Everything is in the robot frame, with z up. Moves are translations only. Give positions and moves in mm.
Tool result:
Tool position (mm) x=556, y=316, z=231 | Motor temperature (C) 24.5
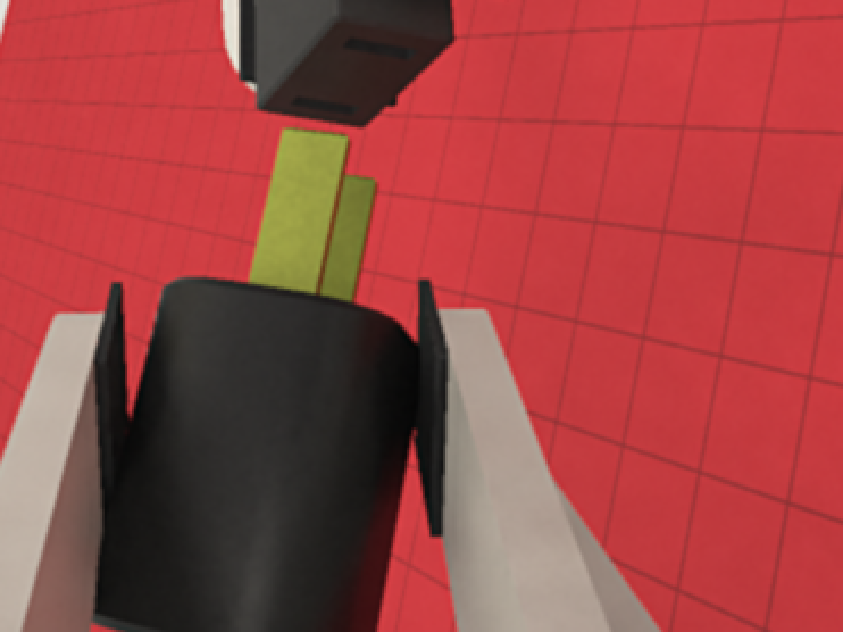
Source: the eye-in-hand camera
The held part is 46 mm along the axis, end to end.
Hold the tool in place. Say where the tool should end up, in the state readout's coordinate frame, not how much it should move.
x=556, y=316, z=231
